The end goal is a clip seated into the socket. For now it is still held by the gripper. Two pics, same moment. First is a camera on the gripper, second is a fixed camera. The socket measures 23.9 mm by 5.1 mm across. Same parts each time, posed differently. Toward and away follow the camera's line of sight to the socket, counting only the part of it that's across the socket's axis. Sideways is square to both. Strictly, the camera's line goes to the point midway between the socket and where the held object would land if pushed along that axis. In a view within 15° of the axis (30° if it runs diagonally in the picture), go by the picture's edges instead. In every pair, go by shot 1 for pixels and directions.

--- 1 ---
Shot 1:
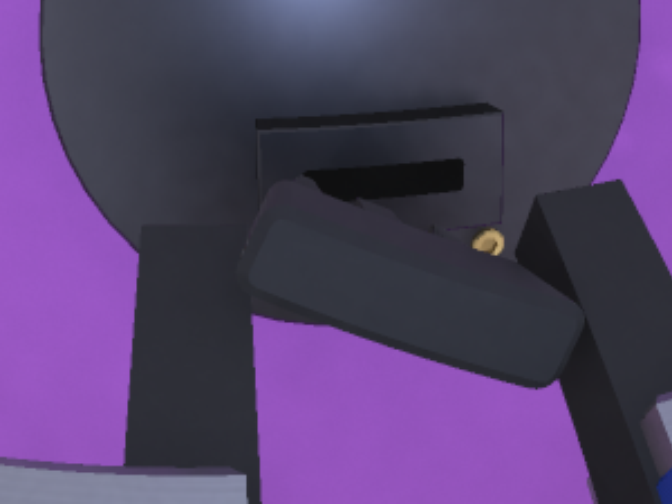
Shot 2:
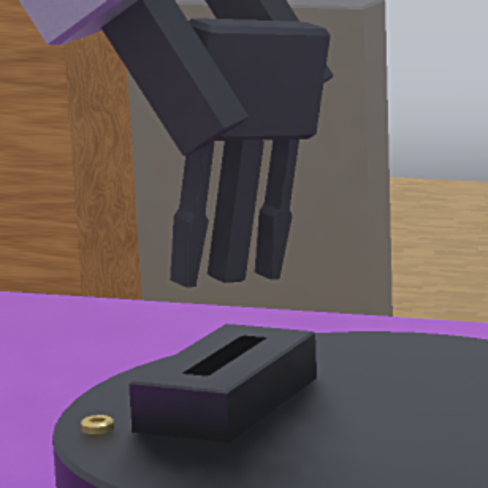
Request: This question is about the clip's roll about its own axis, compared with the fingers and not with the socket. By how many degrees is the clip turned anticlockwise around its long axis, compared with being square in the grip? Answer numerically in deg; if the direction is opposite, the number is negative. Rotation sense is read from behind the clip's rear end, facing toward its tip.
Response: -25
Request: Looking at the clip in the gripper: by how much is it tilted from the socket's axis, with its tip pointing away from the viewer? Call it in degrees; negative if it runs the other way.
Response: 10
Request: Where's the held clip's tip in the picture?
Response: (366, 219)
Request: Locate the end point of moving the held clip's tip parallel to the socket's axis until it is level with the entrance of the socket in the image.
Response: (353, 194)
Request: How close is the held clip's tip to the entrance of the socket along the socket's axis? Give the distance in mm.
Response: 12.2 mm

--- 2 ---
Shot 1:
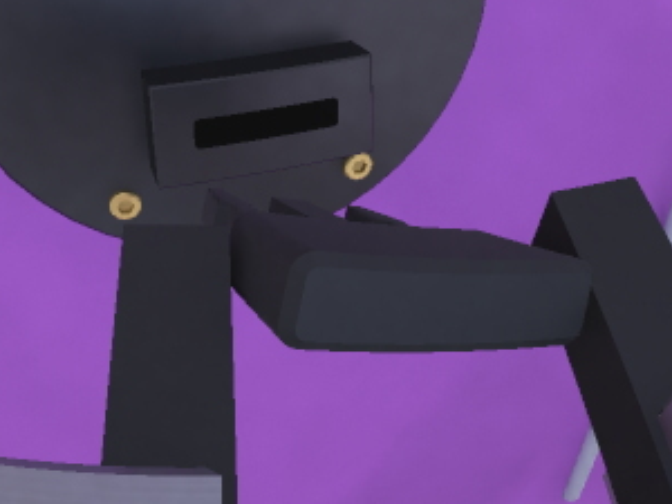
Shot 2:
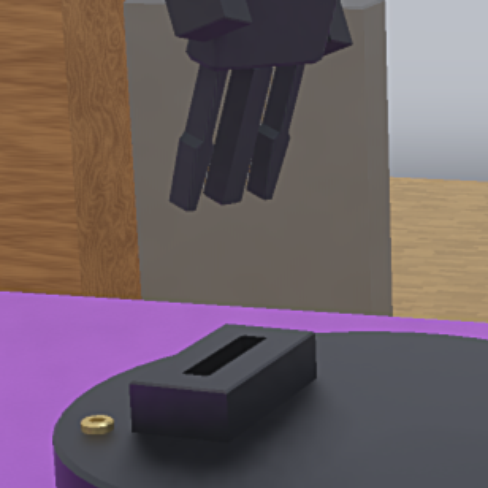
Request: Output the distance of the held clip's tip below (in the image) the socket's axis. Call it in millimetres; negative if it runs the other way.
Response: 2.5
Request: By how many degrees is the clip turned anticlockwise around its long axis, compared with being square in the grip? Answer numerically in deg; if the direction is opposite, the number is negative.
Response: -12
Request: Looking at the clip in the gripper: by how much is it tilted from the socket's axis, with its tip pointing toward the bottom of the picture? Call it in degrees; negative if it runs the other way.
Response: 17
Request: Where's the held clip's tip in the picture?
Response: (284, 215)
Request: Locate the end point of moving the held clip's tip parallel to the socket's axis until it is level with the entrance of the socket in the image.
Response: (234, 141)
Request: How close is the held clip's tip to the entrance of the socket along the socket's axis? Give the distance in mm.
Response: 25.9 mm

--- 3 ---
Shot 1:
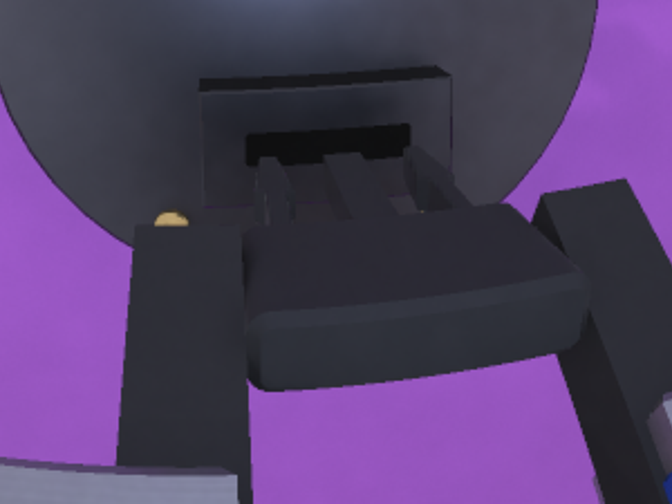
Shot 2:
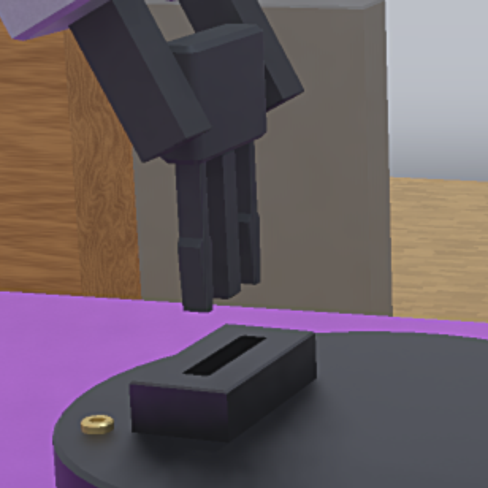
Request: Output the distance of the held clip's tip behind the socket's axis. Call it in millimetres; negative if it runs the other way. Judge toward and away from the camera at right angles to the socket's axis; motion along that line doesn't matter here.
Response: 0.0
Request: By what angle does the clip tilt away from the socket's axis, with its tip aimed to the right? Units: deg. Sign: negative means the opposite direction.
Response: 0
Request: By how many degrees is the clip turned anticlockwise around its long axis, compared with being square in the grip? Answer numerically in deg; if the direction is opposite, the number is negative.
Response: 0
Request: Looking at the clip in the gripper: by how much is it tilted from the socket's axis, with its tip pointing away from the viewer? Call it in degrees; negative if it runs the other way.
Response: 0
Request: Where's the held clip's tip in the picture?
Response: (341, 169)
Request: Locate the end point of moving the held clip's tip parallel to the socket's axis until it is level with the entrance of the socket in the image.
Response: (329, 146)
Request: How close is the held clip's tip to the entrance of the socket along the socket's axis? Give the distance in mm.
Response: 10.5 mm
